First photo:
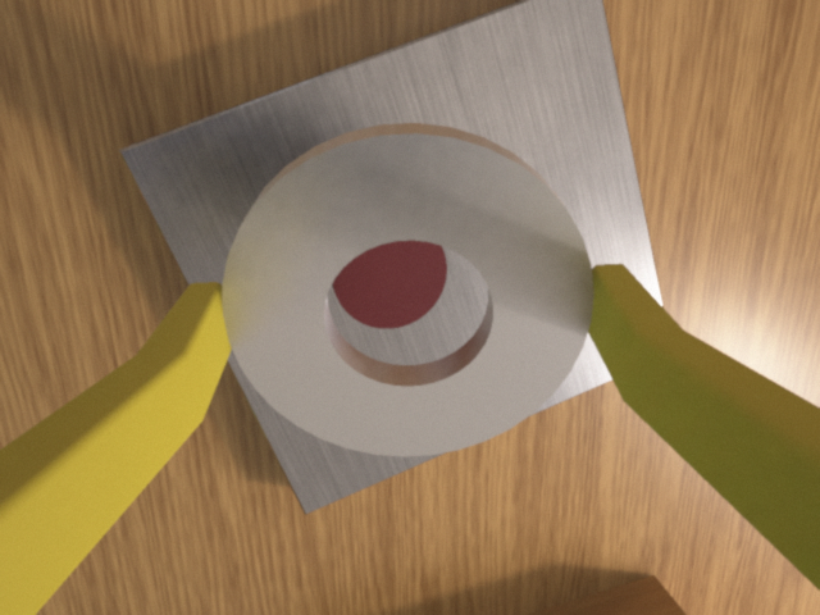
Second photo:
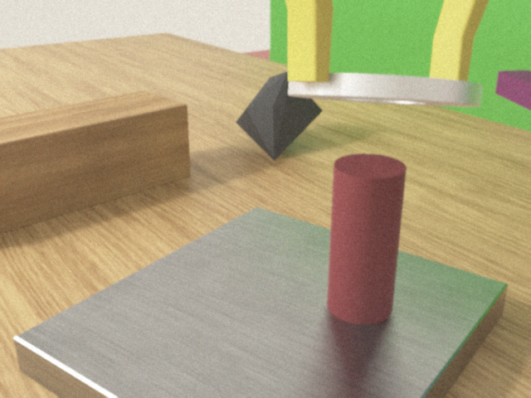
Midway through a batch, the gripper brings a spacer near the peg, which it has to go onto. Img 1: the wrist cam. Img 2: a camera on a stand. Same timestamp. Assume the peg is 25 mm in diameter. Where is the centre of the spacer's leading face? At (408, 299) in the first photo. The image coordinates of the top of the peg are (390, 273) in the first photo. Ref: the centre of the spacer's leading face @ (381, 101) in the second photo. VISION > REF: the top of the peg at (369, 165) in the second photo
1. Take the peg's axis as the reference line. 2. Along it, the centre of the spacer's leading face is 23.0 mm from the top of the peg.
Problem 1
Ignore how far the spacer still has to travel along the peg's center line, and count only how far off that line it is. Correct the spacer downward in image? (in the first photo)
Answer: Yes

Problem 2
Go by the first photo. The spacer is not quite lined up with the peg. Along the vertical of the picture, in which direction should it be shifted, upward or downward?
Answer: Downward

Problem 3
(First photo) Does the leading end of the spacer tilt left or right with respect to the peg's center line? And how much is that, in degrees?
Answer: right, 11°

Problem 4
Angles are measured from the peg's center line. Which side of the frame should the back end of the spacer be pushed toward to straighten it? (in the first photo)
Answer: Right

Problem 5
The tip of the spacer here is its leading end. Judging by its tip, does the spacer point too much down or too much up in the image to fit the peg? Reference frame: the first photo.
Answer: up

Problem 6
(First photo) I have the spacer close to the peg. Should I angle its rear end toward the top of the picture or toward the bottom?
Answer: Top
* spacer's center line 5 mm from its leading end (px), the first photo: (408, 313)
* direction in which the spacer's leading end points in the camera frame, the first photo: [-0.02, -0.50, 0.87]
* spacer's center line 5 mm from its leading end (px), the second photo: (383, 85)
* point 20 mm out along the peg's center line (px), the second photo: (373, 109)
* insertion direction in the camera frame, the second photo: [0.00, 0.92, 0.40]
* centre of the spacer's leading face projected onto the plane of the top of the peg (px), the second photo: (376, 166)
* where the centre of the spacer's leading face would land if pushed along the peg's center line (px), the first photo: (383, 265)

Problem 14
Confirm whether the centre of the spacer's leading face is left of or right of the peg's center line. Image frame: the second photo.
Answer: right

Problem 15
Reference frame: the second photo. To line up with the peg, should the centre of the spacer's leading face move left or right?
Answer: left
